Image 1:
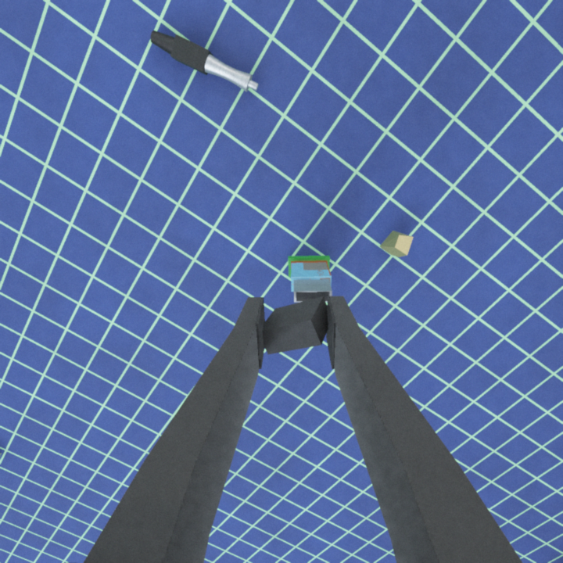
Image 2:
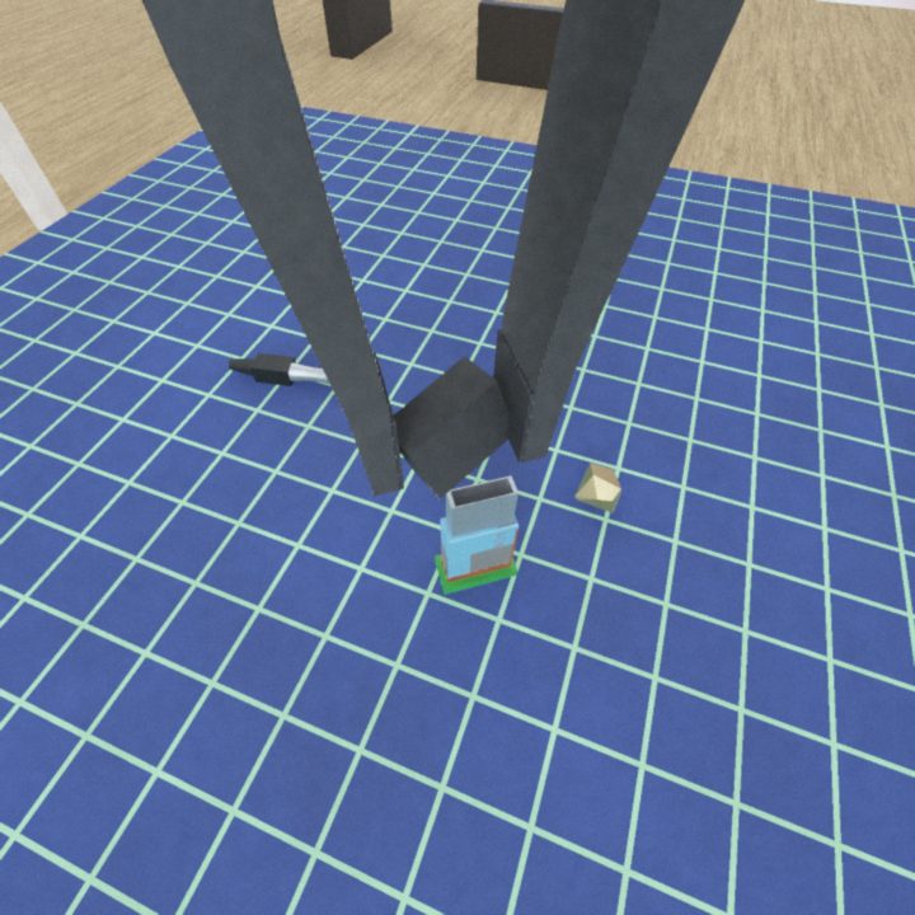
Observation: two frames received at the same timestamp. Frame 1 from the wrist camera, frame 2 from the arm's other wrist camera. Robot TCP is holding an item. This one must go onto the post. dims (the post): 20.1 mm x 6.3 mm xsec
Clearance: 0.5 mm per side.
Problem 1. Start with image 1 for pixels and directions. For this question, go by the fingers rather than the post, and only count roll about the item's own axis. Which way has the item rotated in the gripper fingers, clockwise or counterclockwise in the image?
Counterclockwise

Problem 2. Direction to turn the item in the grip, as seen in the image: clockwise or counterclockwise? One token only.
clockwise

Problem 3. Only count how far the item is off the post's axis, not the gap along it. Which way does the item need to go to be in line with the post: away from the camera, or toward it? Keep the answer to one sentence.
It needs to go away from the camera.

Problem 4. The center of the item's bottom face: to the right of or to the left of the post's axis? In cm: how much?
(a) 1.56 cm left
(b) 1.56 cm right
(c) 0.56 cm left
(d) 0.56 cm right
c

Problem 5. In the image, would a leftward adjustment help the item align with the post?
No

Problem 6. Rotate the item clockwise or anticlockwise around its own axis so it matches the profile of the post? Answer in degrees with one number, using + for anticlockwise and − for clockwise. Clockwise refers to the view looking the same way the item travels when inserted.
-22

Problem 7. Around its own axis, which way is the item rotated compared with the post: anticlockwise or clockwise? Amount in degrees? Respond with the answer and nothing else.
anticlockwise, 22°

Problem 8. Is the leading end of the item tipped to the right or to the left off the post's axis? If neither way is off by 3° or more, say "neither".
right

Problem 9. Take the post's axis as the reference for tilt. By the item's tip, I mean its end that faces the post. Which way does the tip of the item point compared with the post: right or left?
Right
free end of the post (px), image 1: (312, 296)
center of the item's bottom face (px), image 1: (303, 313)
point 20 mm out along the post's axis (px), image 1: (315, 314)
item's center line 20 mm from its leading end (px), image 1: (290, 335)
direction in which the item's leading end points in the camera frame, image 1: [0.34, -0.39, 0.85]
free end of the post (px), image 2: (482, 492)
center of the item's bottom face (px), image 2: (464, 453)
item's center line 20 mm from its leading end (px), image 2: (441, 409)
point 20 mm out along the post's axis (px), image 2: (485, 449)
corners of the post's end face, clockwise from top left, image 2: (445, 491), (511, 475), (518, 492), (451, 508)
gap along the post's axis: 1.97 cm
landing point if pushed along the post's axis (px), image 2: (462, 495)
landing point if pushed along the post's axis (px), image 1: (302, 295)

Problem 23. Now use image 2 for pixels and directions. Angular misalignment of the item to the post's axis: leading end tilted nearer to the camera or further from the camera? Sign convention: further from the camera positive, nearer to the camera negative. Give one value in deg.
8
